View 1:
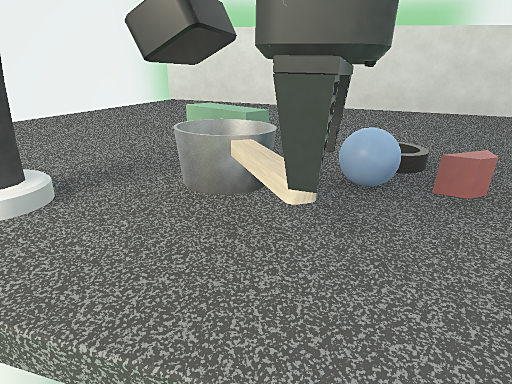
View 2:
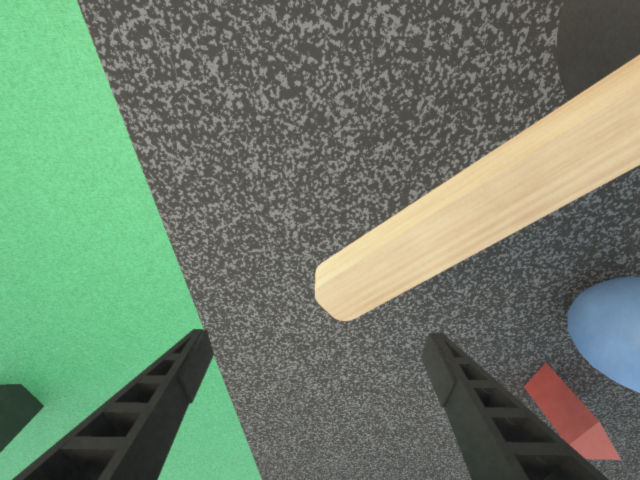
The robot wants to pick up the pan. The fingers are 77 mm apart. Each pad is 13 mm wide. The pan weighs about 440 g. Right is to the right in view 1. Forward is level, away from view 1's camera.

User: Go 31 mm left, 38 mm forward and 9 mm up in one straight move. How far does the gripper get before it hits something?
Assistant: All the way
